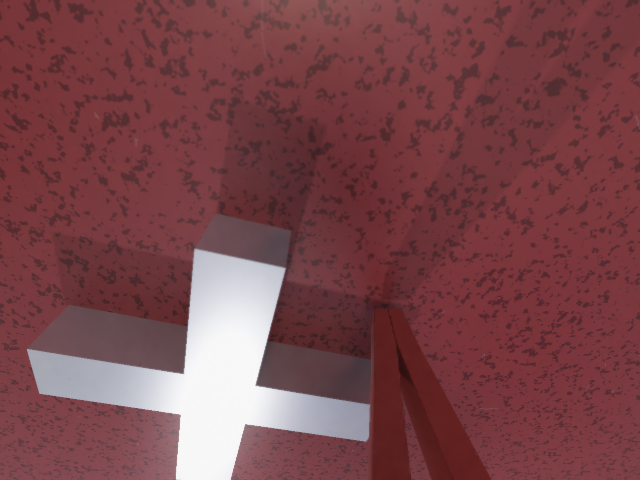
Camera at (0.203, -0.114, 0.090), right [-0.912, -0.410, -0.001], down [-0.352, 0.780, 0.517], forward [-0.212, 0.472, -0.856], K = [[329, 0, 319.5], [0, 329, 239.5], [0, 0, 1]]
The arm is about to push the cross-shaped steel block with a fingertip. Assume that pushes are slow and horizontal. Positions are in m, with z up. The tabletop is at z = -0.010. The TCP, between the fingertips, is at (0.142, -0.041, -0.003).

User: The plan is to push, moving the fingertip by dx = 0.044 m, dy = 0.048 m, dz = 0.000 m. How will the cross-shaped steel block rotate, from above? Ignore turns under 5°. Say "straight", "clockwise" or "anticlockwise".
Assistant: straight

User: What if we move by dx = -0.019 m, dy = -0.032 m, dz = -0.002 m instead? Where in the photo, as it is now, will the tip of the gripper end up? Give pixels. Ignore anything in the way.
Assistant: (475, 271)
